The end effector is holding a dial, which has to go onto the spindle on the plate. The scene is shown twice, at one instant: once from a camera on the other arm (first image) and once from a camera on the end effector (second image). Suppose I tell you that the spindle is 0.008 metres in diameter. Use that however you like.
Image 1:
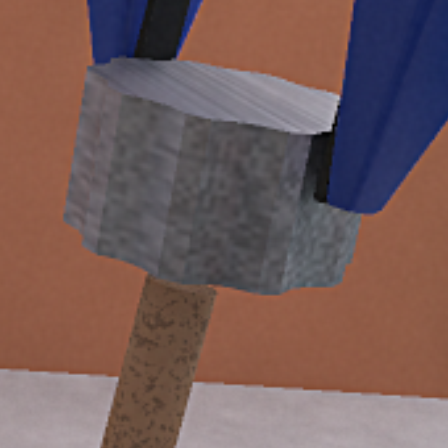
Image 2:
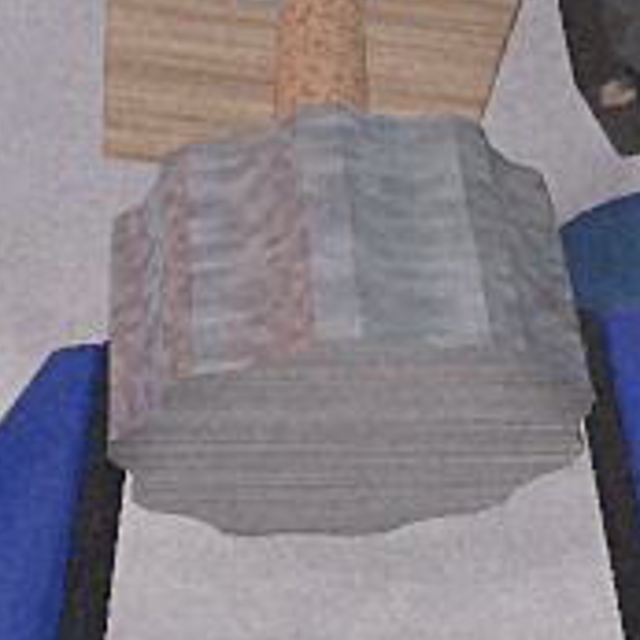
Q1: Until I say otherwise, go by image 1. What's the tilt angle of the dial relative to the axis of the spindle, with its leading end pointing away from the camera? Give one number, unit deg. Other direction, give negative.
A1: 9
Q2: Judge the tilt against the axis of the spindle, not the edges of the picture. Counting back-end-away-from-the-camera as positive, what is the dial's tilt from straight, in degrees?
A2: -9 degrees
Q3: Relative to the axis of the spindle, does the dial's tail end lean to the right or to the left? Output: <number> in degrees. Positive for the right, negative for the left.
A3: -4
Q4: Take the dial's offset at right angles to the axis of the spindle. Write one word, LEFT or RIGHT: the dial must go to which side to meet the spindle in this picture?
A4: LEFT
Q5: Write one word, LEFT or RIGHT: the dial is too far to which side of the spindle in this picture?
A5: RIGHT
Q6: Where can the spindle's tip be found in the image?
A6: (182, 283)
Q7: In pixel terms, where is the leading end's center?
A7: (209, 238)
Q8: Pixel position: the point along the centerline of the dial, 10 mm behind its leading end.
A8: (226, 152)
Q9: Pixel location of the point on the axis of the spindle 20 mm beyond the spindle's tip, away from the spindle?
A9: (228, 108)
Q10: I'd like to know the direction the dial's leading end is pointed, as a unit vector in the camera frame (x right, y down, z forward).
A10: [-0.20, 0.96, 0.22]
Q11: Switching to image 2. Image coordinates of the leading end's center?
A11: (332, 242)
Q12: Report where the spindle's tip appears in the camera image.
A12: (321, 204)
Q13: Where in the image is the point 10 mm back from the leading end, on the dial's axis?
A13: (345, 364)
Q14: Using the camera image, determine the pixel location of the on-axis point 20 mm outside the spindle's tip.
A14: (323, 421)
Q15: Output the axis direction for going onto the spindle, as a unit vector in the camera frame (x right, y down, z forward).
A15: [-0.01, -0.73, 0.68]
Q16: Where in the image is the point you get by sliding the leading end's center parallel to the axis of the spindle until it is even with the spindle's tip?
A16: (331, 190)
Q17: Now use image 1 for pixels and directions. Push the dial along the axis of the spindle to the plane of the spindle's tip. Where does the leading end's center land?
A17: (197, 286)
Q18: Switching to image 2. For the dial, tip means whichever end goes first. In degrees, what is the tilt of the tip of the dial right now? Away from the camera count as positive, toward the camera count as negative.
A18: -9°
